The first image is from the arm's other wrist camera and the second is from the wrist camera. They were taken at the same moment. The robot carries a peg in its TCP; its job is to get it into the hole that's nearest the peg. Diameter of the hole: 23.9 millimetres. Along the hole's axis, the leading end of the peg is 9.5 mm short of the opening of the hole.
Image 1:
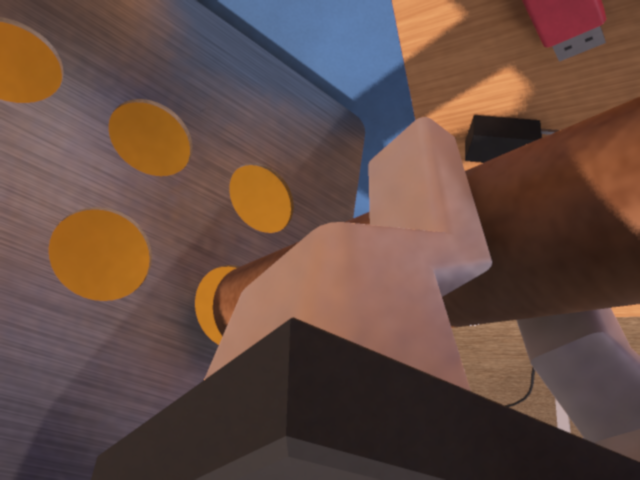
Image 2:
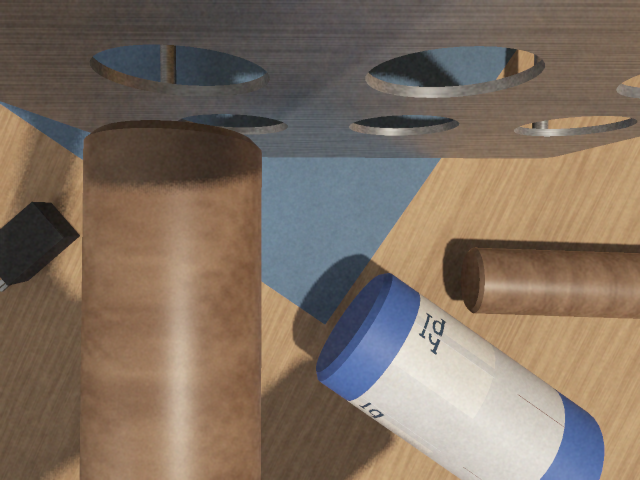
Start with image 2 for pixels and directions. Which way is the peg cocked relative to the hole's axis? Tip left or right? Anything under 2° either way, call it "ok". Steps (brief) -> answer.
Tip at [177, 141]
30 mm back along its center line: [175, 364]
If it were straight, that would be at [180, 359]
The difference has a component of 4.1 px left
At about 7.7 px/mm, that's 4.1 / 7.7 = 0.5 mm
Its back end leans asin(0.5 / 30) = 1° that way, so its tip points right
Answer: ok
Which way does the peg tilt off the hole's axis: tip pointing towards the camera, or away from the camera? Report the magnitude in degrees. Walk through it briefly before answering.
If it were straight, the peg would be seen about 82° from end-on
It's seen about 77° from end-on
Its back end leans 82 - 77 = 5° towards the camera, so its tip points away from the camera
Answer: 5° away
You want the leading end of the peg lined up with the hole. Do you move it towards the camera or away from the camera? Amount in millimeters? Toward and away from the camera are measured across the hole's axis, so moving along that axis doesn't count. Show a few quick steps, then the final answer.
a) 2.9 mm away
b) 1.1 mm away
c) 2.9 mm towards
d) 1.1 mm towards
Image 2: tip at [177, 141], hole at [184, 75]
Image 1: tip at [250, 308], hole at [235, 306]
Let g be the gap along the axis, d the offset away from image 2's camera, and s the offset to the right in image 2
s ≈ -1.0 mm
In image 2 it looks 8.5 mm out along the axis: 0.96 g + 0.27 d = 8.5
In image 1 it looks 3.4 mm out along the axis: 0.52 g + 0.72 d - 0.46 s = 3.4
Solving: g = 9.7 mm, d = -2.9 mm
Answer: a
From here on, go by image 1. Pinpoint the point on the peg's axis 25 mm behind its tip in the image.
[305, 294]
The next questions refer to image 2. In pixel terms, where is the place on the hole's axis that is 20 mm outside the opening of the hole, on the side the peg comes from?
[186, 218]
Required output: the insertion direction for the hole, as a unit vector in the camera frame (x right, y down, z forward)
[0.01, -1.00, -0.06]
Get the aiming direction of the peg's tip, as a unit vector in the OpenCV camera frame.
[0.00, -1.00, 0.02]
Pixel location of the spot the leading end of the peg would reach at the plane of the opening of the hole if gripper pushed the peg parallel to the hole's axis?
[176, 68]
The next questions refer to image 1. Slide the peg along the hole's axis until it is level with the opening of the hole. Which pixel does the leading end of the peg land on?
[233, 316]
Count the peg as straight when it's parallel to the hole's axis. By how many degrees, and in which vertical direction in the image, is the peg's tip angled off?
3° up
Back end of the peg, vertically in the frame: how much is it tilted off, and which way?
3°, down
